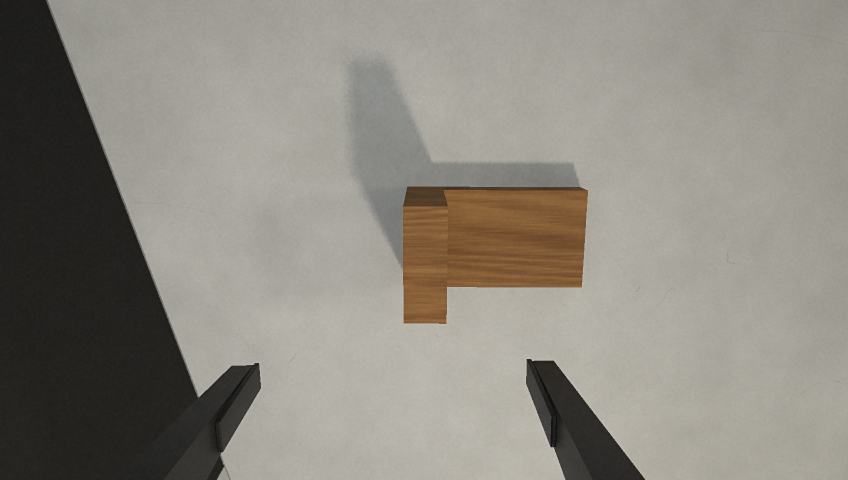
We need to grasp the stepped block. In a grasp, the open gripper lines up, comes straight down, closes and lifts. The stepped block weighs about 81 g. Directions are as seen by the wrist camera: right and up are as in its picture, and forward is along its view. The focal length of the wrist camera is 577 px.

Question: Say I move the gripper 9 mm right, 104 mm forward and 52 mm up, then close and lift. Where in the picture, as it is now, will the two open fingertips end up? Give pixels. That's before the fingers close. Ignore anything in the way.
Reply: (340, 214) and (505, 211)

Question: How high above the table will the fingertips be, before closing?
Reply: 44 mm

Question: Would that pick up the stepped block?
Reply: Yes.
